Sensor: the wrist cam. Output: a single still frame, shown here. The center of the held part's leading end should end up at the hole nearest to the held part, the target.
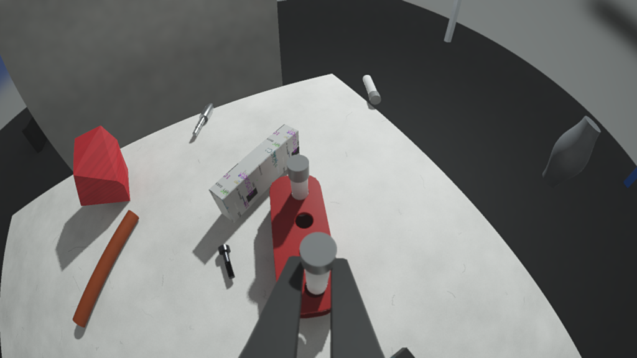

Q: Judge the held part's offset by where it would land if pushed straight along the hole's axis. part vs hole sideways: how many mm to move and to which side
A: 1.2 mm, left

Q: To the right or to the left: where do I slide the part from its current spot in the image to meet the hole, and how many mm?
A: To the left, 1.2 mm

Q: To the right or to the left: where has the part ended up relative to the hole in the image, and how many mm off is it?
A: To the right, 1.2 mm

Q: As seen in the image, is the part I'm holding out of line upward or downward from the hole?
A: upward

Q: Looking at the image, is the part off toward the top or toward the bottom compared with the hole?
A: It's off toward the top of the image.

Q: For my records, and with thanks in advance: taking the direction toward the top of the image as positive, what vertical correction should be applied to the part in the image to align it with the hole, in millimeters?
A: -1.3 mm
